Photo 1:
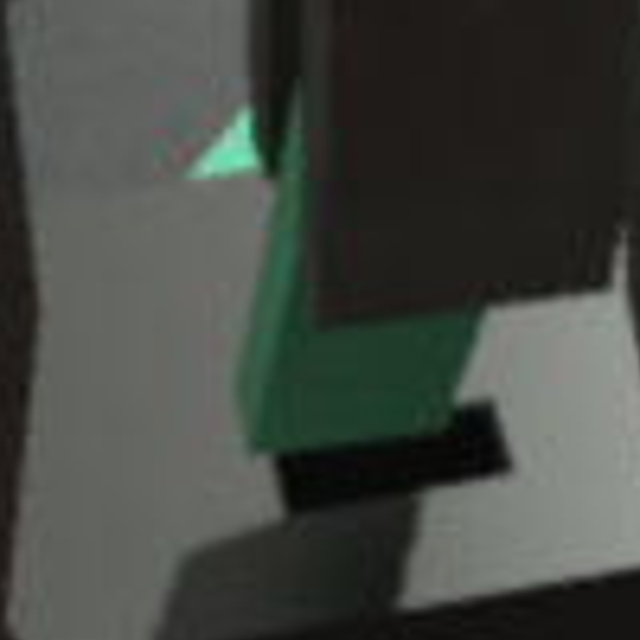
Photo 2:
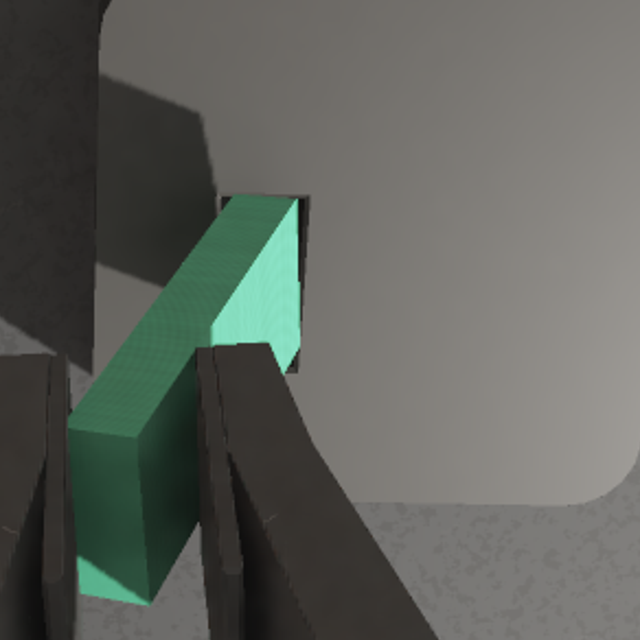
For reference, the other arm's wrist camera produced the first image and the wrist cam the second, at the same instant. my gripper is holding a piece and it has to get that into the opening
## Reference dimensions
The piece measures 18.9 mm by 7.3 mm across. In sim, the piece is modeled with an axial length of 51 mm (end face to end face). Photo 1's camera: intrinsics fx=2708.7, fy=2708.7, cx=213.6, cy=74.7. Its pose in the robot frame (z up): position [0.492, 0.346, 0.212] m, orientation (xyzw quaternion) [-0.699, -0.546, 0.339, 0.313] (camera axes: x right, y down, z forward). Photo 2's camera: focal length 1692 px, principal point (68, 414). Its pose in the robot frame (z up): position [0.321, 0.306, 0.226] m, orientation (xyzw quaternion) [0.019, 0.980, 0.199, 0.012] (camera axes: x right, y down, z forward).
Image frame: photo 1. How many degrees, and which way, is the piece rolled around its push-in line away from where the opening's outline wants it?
4° counterclockwise.
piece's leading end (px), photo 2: (267, 271)
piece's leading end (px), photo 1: (338, 408)
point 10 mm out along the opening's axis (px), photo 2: (265, 312)
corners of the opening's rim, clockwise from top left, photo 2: (221, 197), (305, 199), (293, 369), (213, 367)
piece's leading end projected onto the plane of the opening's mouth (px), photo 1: (346, 461)
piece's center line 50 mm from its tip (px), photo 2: (111, 510)
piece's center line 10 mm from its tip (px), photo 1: (353, 357)
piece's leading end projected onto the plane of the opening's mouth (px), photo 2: (262, 253)
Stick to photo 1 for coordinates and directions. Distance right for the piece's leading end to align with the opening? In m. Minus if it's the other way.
0.0041
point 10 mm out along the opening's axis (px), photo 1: (378, 378)
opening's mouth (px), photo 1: (388, 456)
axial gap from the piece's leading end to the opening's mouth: 0.0069 m
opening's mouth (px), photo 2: (258, 285)
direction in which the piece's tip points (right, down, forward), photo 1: [-0.10, 0.56, 0.82]
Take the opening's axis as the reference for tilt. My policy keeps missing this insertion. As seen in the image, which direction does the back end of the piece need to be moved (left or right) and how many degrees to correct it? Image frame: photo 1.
Left, 12 degrees
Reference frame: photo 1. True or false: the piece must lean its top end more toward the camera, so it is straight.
False
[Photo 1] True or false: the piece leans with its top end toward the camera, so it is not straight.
True
